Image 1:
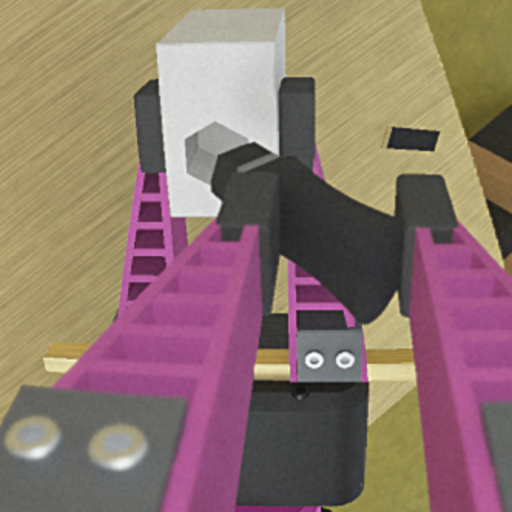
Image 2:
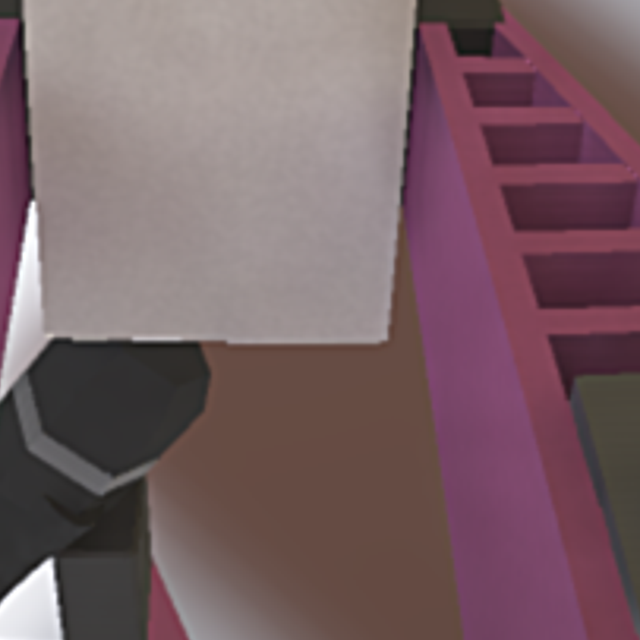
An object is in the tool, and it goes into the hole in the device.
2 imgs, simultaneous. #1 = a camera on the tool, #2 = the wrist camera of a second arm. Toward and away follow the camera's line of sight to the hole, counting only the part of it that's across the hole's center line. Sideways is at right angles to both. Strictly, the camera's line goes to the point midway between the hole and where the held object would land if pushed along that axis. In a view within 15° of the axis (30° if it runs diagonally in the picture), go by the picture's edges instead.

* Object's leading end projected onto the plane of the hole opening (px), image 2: (158, 216)
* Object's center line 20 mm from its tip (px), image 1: (286, 206)
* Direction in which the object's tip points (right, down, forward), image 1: [-0.56, -0.35, 0.75]
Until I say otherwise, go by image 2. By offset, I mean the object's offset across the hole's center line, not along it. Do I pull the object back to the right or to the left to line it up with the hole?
right
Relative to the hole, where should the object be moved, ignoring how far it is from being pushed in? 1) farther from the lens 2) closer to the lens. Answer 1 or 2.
2
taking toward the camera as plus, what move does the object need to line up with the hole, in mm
+2.1 mm
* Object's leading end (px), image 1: (234, 171)
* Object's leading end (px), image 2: (160, 339)
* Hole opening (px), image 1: (217, 156)
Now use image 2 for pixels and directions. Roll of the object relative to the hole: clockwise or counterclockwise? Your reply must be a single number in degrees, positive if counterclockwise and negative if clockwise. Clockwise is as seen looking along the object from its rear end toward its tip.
-21
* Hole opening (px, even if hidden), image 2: (224, 230)
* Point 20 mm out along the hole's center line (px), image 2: (221, 408)
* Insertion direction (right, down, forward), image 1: [0.00, -0.42, 0.91]
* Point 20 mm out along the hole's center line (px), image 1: (203, 193)
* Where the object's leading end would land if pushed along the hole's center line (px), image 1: (241, 147)
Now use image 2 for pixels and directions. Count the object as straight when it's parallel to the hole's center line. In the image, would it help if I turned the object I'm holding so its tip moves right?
No
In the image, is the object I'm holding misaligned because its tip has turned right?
Yes
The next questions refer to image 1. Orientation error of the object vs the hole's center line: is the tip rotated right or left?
Left
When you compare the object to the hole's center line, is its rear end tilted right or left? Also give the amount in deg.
32 deg right
